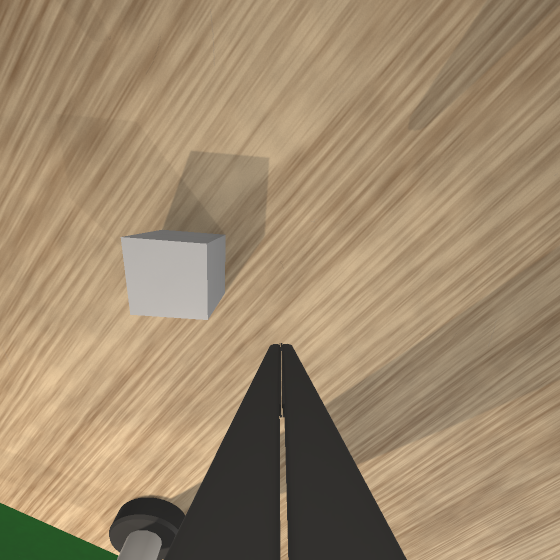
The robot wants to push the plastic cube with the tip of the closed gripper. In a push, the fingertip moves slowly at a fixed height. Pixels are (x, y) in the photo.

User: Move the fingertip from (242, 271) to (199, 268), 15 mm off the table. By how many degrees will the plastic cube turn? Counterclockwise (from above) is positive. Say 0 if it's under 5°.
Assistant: 0
